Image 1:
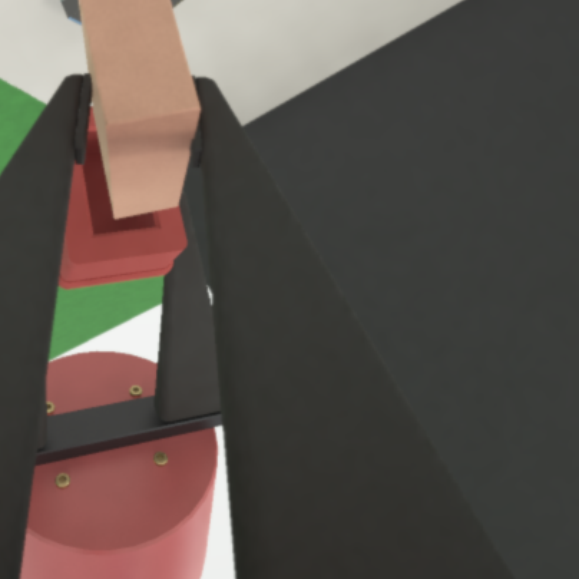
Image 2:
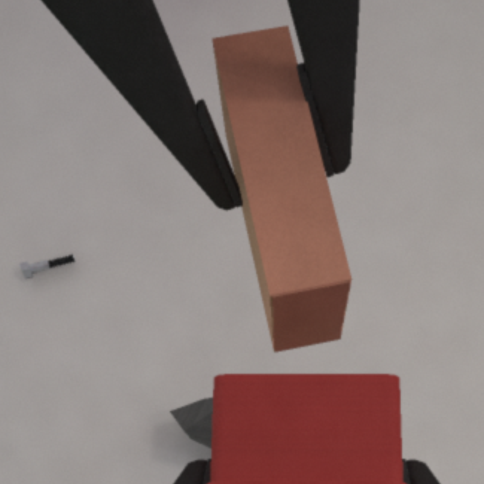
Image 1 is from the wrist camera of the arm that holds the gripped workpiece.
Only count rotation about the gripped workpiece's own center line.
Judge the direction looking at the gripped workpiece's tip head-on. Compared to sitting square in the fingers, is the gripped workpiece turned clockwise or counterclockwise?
Clockwise

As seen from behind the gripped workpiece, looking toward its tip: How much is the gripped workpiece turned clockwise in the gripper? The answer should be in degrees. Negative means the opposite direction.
-13

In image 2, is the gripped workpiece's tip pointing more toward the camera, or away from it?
Toward

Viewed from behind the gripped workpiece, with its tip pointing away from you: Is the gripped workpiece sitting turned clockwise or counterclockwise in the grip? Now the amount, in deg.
13 degrees counterclockwise
